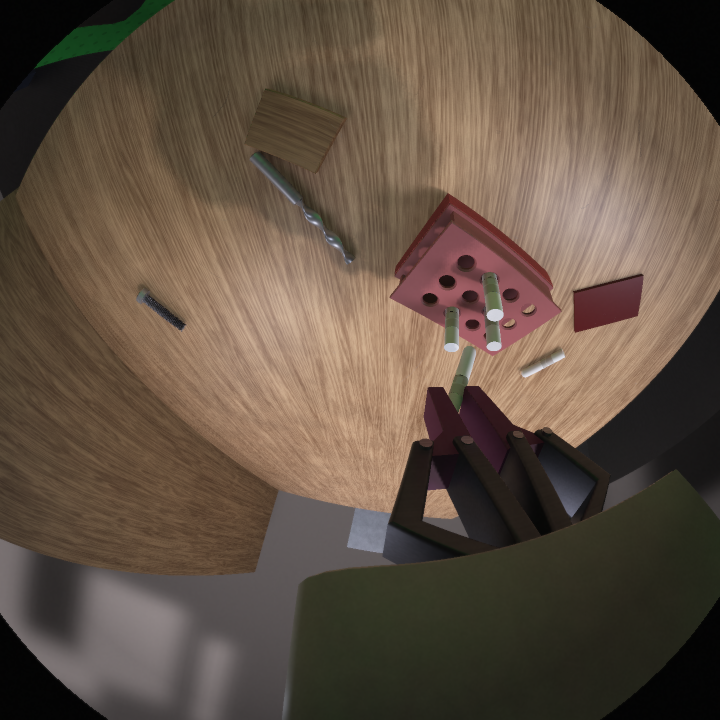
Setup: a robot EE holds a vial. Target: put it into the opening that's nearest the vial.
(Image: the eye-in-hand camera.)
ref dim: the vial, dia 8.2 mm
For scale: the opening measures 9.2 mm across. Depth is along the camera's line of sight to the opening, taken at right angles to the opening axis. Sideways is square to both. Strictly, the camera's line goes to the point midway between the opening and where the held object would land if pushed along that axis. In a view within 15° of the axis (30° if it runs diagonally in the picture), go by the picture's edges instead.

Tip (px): (470, 347)
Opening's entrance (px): (472, 325)
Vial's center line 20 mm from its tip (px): (463, 374)
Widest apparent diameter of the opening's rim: 14 px
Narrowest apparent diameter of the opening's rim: 10 px
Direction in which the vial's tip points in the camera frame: [0.46, -0.75, 0.48]
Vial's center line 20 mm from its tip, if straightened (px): (470, 376)

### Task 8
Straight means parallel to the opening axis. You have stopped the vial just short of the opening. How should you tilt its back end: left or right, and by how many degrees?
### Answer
Right, 12.8°

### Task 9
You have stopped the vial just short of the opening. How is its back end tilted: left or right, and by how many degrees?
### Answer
Left, 12.8°

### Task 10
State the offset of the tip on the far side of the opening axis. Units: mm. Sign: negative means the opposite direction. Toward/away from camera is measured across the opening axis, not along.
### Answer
1.8

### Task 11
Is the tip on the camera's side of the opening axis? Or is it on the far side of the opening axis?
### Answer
Far side
